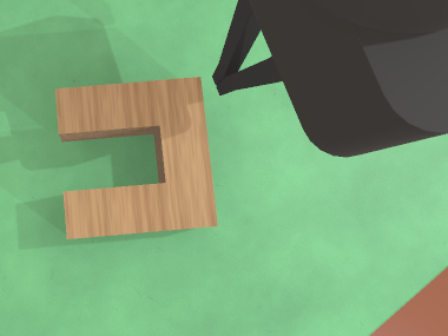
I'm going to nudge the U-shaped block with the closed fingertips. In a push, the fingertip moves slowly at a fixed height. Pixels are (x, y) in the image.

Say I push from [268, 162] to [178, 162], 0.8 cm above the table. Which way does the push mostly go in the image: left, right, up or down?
left

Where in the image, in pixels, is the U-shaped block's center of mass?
[141, 158]

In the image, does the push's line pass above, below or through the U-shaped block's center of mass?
Through it

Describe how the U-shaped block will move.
It slides along with almost no turn.
